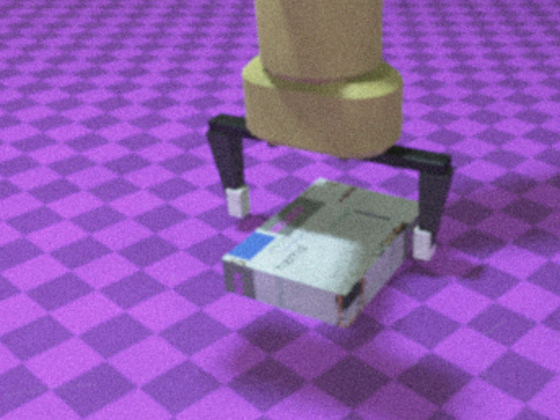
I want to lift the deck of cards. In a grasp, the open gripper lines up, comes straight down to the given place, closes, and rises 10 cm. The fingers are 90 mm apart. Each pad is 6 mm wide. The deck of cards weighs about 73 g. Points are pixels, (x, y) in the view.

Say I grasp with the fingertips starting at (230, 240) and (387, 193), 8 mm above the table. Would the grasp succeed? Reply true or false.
false
